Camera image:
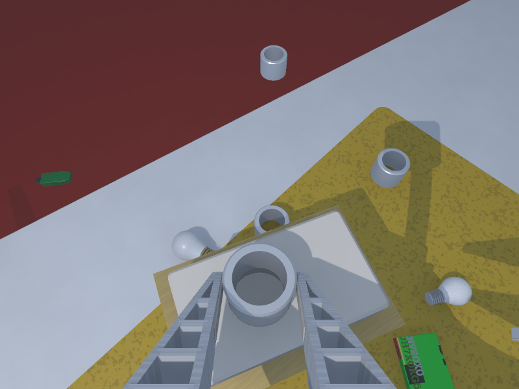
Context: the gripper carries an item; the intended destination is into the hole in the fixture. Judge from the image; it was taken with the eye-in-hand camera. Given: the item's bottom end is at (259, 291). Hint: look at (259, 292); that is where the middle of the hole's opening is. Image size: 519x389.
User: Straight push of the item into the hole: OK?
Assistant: Yes. It's lined up and straight, so push it straight in.

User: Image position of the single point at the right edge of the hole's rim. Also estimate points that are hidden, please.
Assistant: (292, 292)

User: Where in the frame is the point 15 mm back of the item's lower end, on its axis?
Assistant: (259, 284)

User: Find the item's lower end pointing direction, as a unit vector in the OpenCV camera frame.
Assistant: [0.00, 0.46, 0.89]

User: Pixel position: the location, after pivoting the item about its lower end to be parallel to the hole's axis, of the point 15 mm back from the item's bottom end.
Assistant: (259, 284)

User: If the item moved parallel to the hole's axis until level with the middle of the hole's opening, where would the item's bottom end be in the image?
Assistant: (259, 292)

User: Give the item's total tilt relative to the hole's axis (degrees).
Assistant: 0

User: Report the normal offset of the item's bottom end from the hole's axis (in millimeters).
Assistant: 0.2
